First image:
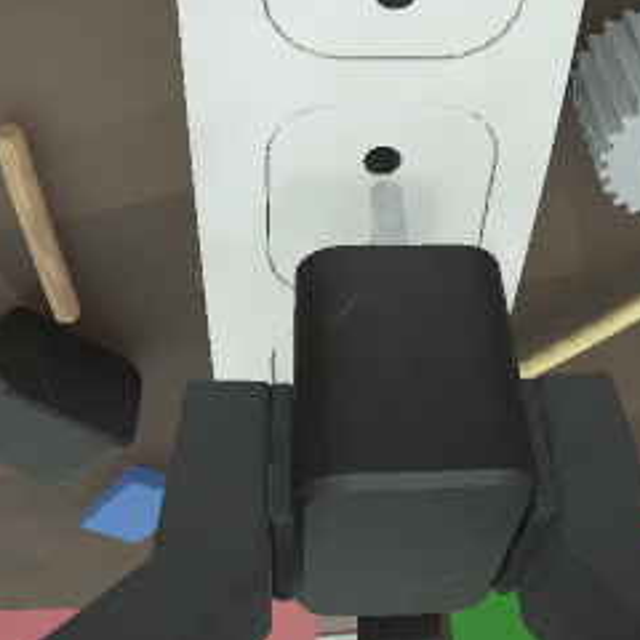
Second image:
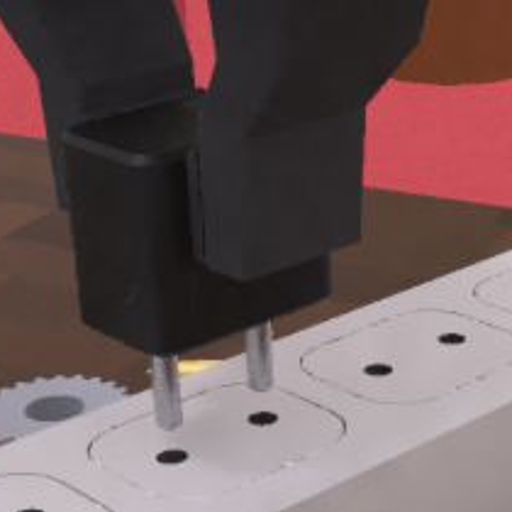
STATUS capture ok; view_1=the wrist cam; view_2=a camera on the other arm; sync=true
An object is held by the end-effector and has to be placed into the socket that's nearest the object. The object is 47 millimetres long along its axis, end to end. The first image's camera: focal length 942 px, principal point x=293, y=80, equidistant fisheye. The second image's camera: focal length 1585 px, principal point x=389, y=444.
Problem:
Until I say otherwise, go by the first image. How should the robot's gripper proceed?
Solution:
It's lined up and straight, so guide it straight in.
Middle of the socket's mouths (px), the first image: x=378, y=210
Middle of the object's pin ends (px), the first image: x=380, y=239
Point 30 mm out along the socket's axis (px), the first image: x=392, y=387
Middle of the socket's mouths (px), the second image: x=218, y=437
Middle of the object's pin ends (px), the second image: x=216, y=406
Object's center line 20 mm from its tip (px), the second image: x=208, y=290
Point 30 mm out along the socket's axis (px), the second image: x=206, y=264
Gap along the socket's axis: 5.6 mm
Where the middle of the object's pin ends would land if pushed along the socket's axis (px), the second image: x=218, y=437
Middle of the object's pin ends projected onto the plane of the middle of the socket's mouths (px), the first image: x=378, y=210
